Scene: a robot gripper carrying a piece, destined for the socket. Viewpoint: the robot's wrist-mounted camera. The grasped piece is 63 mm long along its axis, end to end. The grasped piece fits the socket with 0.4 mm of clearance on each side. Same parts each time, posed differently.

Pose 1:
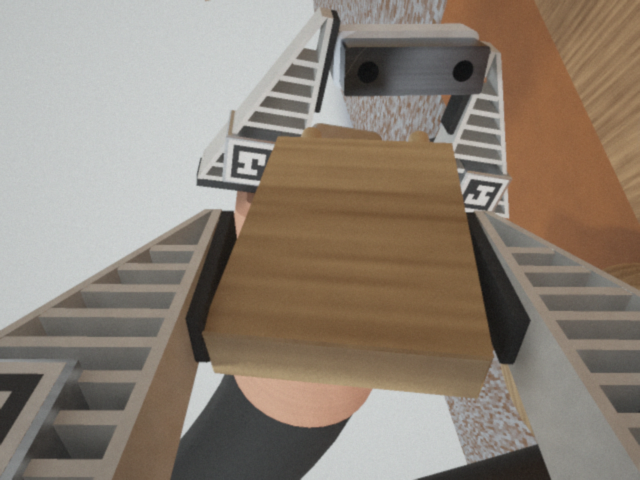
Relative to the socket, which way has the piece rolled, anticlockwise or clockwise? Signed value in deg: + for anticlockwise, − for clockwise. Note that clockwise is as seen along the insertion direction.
2

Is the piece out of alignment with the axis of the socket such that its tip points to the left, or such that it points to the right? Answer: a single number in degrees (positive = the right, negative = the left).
11

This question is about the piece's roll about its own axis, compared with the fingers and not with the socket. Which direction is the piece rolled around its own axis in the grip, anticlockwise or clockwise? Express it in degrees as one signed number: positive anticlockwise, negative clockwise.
2

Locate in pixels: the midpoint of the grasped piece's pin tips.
(364,136)

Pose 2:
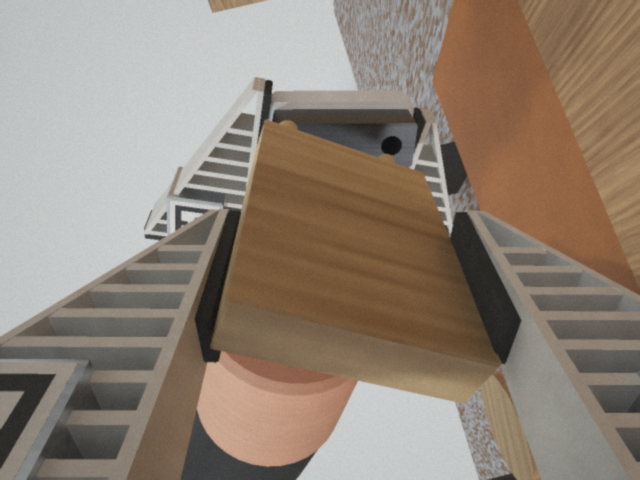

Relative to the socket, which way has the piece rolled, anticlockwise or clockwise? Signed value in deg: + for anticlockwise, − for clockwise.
-20

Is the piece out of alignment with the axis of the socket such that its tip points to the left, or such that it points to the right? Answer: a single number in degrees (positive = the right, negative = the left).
1

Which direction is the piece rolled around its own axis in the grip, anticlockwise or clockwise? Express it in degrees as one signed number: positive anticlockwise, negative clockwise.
-20

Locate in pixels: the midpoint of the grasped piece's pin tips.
(337,145)

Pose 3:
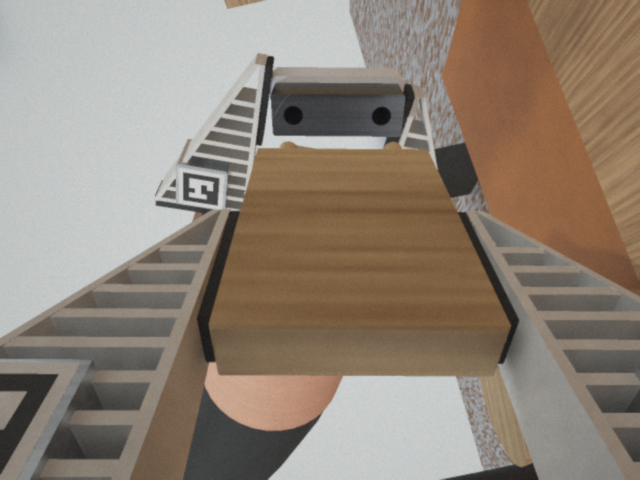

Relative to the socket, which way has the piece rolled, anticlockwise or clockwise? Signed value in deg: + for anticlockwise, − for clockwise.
0

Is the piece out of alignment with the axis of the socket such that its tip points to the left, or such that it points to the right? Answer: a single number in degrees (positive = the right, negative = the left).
0

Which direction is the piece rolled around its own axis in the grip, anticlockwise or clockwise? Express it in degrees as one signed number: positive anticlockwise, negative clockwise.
0

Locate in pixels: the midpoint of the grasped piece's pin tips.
(340,149)

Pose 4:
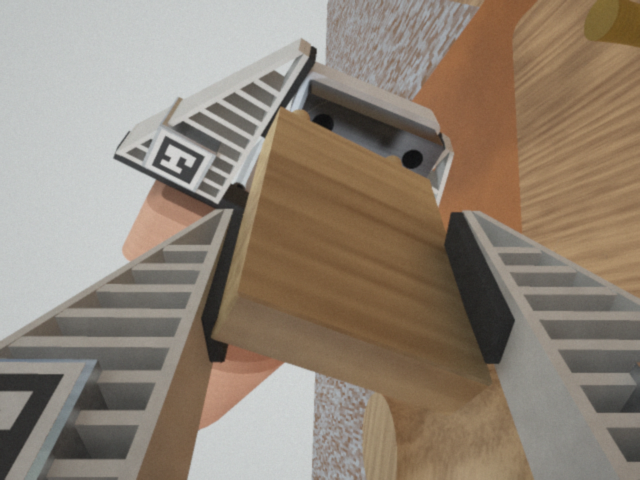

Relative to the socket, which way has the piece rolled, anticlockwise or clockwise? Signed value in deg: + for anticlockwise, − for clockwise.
-5

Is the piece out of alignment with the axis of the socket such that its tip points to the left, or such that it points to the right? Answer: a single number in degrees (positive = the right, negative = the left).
1

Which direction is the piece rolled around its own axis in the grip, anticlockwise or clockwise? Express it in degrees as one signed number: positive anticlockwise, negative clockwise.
-27

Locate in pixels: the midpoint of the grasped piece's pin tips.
(347,141)
